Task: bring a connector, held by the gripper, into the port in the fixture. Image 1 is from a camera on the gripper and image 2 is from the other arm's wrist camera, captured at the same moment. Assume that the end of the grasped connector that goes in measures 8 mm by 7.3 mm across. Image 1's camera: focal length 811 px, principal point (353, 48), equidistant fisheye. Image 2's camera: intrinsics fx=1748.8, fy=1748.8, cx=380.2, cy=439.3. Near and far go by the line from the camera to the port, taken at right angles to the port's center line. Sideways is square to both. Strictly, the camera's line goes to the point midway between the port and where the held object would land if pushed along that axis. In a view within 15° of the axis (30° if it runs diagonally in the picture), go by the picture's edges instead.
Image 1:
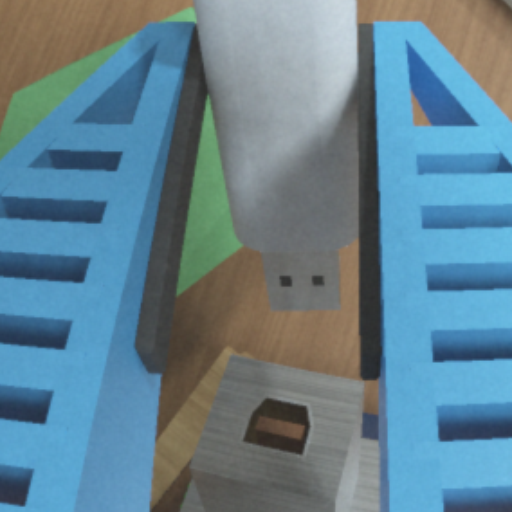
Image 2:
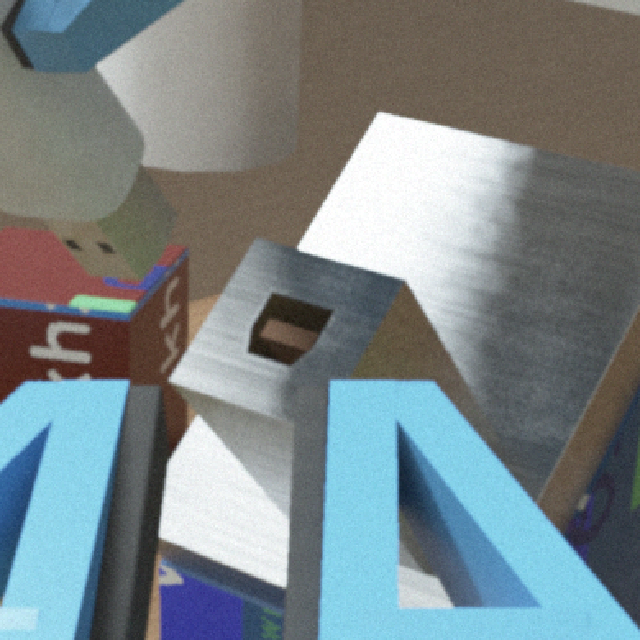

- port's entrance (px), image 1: (279, 425)
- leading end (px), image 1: (307, 287)
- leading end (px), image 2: (129, 246)
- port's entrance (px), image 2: (286, 330)
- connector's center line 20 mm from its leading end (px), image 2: (29, 117)
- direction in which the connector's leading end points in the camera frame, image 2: [0.29, 0.44, 0.85]
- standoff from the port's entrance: 24 mm
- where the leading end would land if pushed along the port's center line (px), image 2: (234, 378)
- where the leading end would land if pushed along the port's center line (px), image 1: (310, 387)
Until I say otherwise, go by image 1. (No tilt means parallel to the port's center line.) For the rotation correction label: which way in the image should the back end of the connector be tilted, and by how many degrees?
Right, 3°
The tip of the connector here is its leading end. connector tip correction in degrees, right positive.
-3
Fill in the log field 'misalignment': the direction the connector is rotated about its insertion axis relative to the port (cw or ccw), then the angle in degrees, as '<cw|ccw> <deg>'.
ccw 12
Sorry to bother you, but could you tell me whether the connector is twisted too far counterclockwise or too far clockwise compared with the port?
Counterclockwise
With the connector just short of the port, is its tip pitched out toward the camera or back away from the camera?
Out toward the camera
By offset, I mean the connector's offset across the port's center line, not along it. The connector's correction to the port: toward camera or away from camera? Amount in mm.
Toward camera, 6 mm.
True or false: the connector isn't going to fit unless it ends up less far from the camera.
True
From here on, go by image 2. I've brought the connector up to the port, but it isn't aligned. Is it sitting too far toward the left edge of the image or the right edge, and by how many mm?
The left edge, 7 mm
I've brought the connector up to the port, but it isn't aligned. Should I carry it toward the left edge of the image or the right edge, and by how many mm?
The right edge, 7 mm
